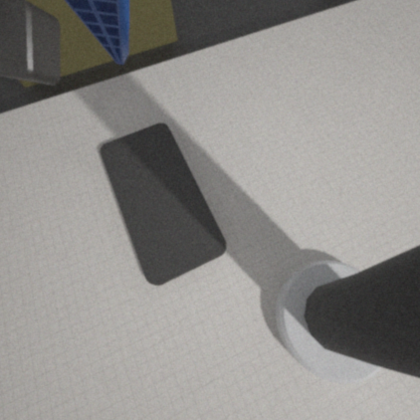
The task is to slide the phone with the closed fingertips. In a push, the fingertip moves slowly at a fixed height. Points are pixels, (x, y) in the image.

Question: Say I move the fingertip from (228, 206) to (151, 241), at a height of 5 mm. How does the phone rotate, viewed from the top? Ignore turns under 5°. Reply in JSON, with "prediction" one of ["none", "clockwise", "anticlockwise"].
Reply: {"prediction": "clockwise"}
